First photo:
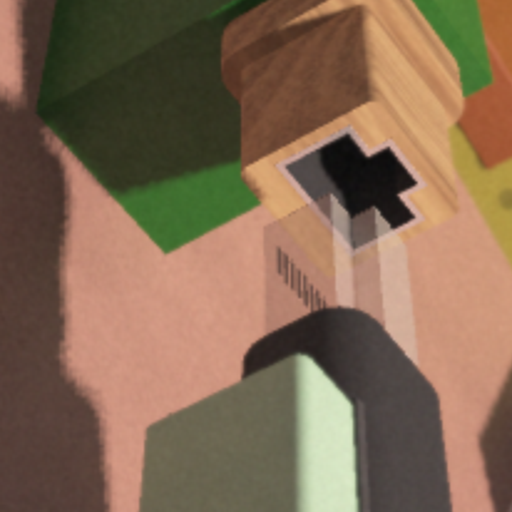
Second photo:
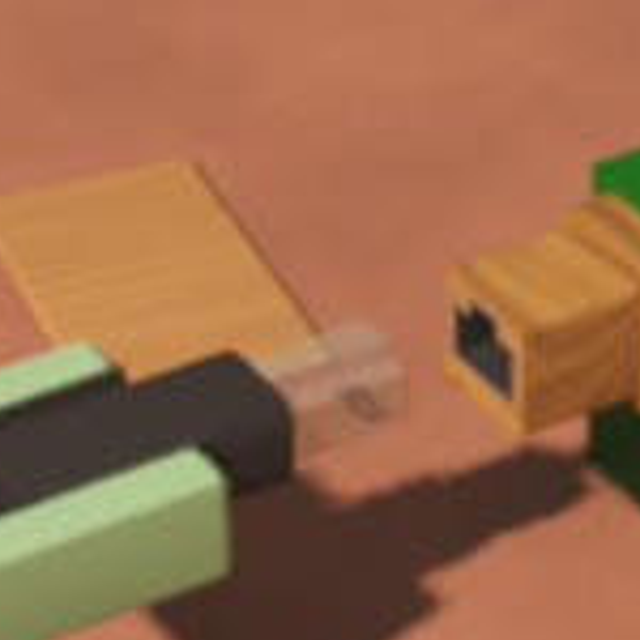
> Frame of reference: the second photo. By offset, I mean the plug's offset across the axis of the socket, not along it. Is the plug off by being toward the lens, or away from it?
Away from the lens, 3 mm.
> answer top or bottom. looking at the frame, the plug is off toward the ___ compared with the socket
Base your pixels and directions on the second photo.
top
